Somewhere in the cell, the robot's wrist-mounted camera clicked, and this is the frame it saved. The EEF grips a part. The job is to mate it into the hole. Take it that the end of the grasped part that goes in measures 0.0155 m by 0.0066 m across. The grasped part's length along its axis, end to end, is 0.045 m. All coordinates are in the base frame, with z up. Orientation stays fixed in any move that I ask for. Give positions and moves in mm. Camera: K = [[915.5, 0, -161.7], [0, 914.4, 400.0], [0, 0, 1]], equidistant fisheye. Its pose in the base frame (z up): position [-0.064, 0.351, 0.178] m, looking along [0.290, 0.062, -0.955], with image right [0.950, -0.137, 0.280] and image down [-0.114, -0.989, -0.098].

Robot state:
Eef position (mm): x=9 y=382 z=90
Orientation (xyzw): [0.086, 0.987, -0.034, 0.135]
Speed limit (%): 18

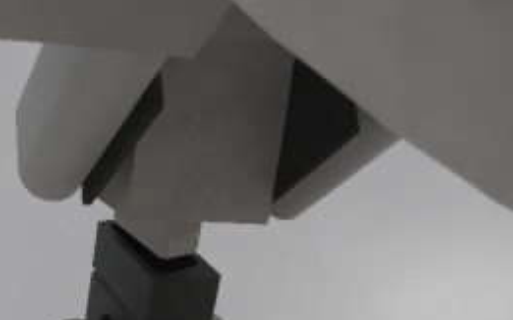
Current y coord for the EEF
382 mm
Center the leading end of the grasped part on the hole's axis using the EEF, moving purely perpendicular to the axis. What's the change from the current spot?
x=0 y=0 z=0
